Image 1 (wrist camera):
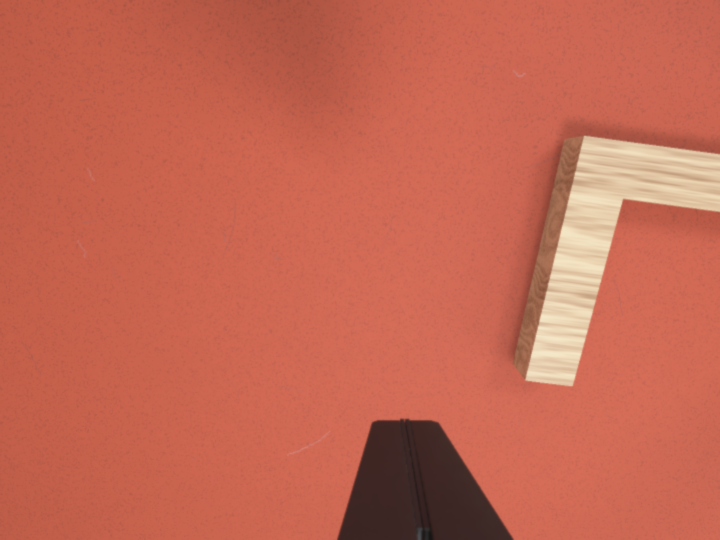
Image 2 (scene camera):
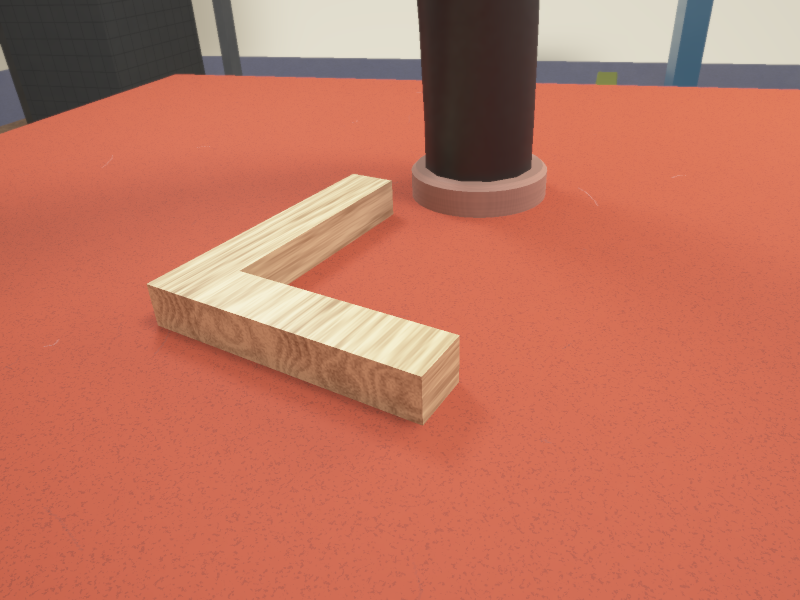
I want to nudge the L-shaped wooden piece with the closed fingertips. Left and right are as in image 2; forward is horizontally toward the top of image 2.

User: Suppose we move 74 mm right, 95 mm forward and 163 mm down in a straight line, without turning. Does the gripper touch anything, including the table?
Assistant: Yes.
